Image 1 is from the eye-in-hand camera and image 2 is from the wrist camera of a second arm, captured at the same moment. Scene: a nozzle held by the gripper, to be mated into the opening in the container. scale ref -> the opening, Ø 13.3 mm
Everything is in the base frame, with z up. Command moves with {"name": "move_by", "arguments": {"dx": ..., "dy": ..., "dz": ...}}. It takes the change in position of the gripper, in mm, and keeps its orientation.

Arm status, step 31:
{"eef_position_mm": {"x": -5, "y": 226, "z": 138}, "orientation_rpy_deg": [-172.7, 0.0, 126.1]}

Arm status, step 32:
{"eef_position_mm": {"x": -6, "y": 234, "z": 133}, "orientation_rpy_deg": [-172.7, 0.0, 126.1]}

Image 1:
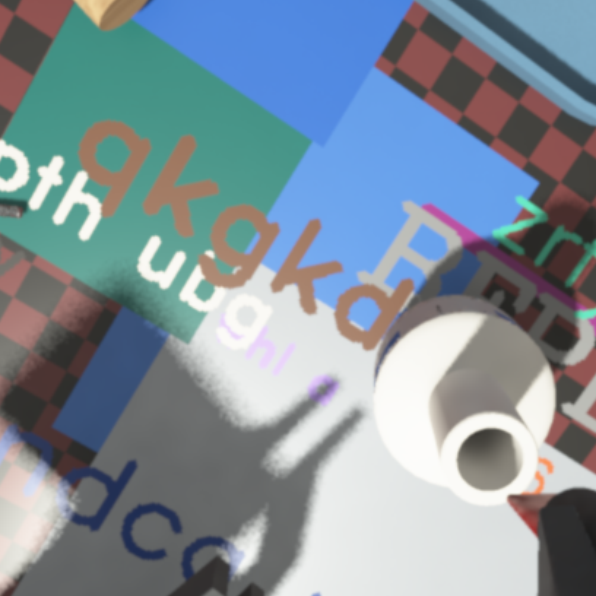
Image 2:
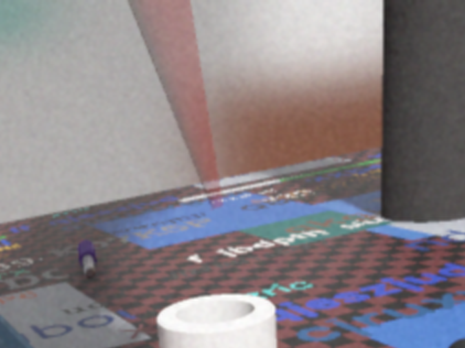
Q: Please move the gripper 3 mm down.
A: {"name": "move_by", "arguments": {"dx": 0, "dy": 0, "dz": -3}}
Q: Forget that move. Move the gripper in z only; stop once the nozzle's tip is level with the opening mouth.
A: {"name": "move_by", "arguments": {"dx": 0, "dy": 0, "dz": -17}}
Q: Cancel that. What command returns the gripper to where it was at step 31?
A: {"name": "move_by", "arguments": {"dx": 1, "dy": -8, "dz": 5}}
